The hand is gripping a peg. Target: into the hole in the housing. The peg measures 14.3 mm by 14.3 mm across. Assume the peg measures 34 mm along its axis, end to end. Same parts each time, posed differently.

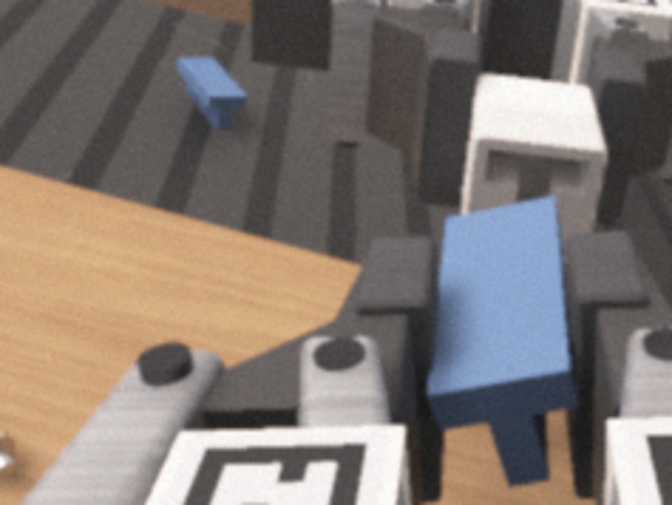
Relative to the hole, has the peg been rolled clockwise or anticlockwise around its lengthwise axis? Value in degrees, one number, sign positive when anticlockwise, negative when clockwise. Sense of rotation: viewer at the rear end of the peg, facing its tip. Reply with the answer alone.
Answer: 21
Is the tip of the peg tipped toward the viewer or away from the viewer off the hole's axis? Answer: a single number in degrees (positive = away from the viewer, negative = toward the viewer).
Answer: -3
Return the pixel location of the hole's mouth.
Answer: [532, 201]
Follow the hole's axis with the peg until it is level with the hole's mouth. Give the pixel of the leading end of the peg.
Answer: [511, 209]
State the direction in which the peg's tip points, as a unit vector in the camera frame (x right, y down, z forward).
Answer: [0.00, -0.49, 0.87]

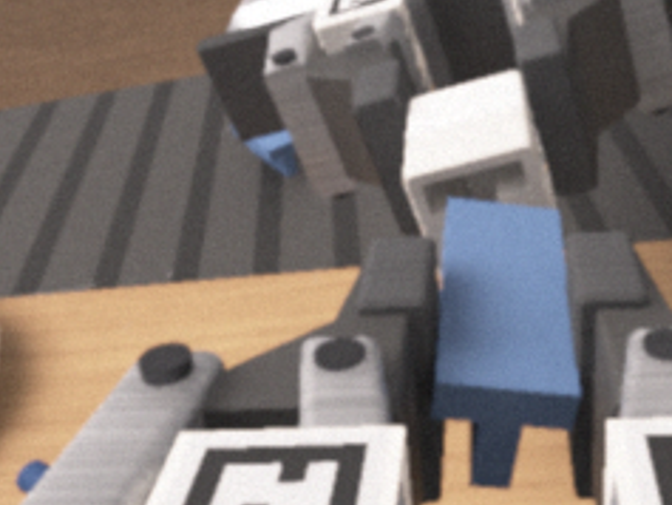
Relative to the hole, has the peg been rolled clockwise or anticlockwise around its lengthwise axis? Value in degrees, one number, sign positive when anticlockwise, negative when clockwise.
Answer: -23
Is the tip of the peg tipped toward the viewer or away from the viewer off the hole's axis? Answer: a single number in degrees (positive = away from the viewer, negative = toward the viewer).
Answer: 0
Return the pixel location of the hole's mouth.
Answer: [484, 215]
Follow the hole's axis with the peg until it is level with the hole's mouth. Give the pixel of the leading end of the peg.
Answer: [493, 205]
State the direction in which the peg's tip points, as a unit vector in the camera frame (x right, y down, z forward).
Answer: [-0.02, -0.53, 0.85]

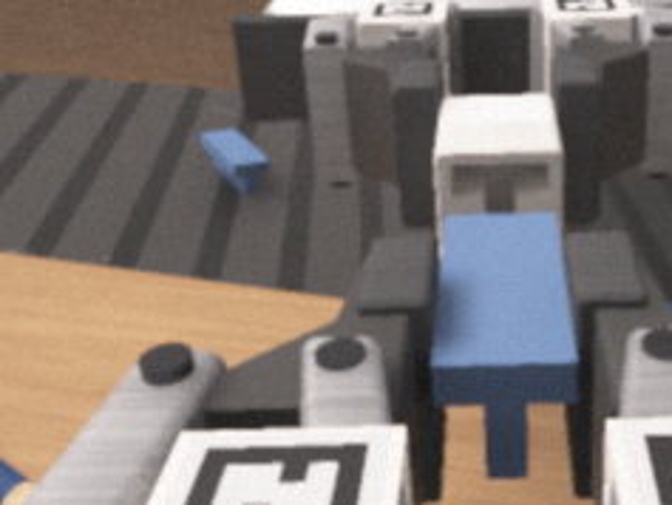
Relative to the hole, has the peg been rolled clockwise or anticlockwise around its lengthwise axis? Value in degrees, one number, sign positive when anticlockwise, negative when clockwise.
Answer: 0
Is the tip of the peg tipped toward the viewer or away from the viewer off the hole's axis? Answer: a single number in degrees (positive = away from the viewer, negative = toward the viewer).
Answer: 0
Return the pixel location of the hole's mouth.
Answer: [500, 208]
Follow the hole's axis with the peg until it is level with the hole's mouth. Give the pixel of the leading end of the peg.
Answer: [500, 208]
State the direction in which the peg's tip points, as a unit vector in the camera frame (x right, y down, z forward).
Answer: [-0.02, -0.41, 0.91]

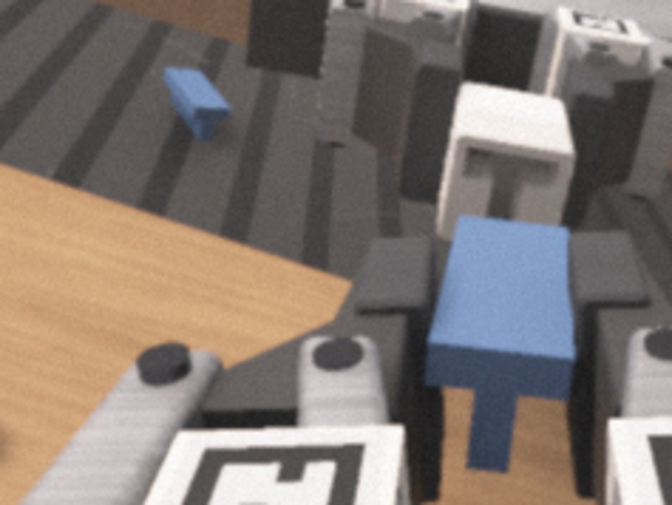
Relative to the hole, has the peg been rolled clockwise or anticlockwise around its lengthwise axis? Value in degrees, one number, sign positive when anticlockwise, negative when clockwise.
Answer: 5
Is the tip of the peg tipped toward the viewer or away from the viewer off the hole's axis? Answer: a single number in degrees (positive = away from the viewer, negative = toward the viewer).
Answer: 4
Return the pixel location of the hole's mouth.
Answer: [505, 197]
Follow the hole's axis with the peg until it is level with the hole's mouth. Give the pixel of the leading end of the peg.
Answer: [504, 197]
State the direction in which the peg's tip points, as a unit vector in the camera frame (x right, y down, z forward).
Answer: [0.04, -0.34, 0.94]

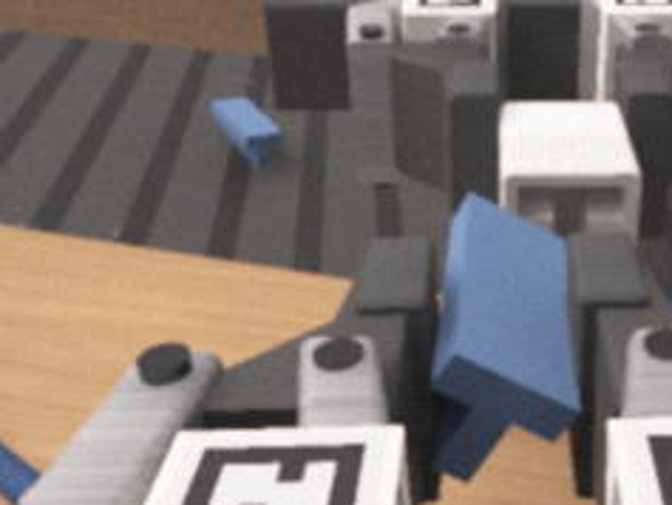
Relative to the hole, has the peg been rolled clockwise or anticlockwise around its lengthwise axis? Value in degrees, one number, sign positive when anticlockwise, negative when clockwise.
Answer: -30
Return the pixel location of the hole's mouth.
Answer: [570, 232]
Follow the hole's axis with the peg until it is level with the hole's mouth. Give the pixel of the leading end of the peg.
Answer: [491, 233]
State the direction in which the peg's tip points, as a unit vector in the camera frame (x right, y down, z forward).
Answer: [0.01, -0.46, 0.89]

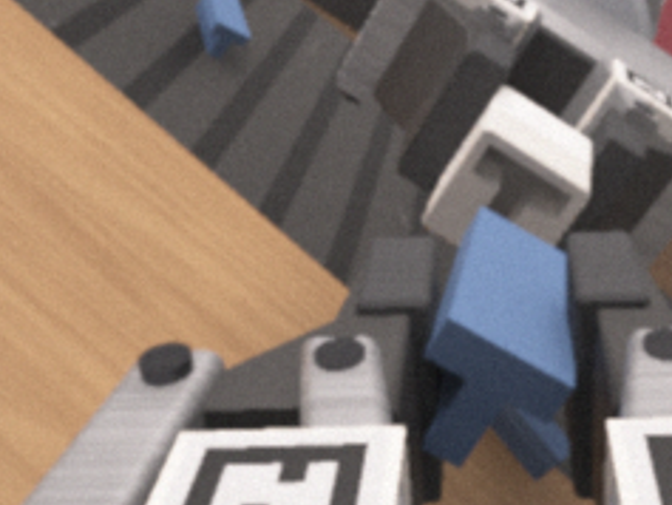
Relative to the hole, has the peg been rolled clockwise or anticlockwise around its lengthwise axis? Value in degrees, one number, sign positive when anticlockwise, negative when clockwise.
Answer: 2
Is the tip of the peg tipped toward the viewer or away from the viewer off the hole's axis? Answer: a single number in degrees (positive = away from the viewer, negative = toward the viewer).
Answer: 3
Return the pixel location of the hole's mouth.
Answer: [504, 208]
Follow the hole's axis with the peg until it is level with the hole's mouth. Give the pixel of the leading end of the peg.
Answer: [511, 230]
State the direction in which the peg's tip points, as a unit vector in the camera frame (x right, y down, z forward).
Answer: [0.07, -0.31, 0.95]

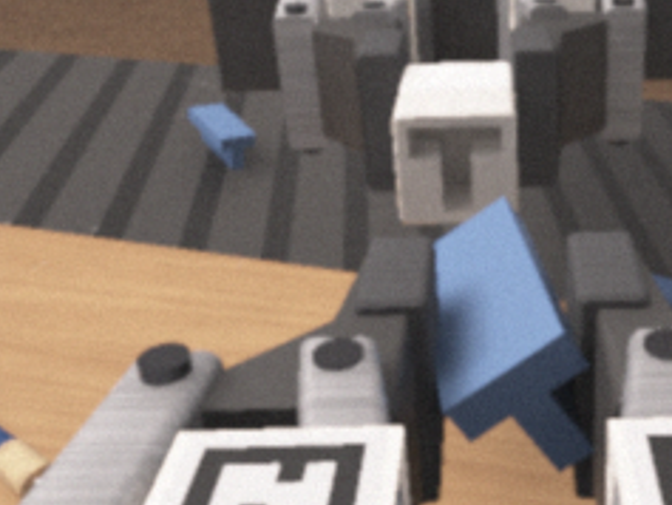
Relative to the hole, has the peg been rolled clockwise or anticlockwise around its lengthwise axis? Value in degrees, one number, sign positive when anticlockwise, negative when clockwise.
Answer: 32
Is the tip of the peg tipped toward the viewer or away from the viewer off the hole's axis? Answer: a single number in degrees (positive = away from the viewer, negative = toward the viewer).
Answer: 3
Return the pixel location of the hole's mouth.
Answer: [456, 170]
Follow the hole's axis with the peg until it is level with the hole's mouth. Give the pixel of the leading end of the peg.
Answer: [488, 184]
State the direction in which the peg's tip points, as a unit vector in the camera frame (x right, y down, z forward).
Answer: [-0.17, -0.39, 0.90]

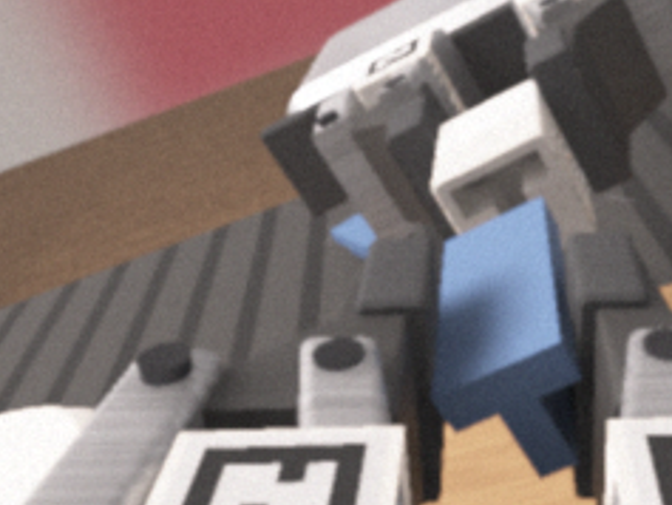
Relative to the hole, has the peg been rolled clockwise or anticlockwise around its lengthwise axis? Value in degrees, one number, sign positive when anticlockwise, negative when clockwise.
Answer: 0
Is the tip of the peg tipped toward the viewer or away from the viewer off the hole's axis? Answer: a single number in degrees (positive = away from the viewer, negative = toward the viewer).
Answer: 0
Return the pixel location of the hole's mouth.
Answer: [515, 210]
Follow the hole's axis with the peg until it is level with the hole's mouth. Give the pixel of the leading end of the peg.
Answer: [515, 211]
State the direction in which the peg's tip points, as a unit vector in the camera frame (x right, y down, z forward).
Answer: [-0.02, -0.41, 0.91]
